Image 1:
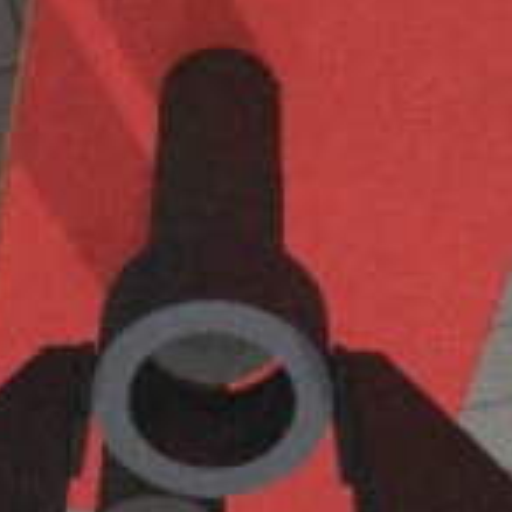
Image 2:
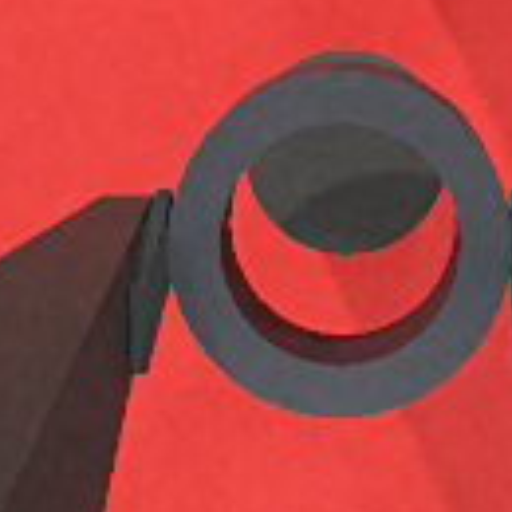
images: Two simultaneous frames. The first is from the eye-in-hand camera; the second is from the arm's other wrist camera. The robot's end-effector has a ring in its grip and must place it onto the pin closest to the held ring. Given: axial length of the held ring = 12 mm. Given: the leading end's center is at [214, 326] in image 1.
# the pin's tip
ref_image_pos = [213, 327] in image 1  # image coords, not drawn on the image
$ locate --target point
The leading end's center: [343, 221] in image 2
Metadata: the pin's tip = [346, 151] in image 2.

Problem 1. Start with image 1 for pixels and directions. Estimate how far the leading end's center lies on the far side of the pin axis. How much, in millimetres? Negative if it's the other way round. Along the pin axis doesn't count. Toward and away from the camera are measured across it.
-4.2

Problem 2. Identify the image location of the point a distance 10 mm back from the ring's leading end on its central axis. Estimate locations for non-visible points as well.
[212, 390]

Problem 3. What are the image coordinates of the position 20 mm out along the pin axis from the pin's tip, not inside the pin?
[209, 467]

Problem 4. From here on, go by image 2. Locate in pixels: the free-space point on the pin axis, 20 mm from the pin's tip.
[340, 161]

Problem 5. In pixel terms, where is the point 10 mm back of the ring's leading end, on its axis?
[340, 240]

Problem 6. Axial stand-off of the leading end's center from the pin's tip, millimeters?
5.6 mm

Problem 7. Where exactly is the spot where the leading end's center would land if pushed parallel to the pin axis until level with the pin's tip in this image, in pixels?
[344, 216]

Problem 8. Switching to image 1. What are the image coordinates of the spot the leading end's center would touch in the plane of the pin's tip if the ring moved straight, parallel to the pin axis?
[215, 290]
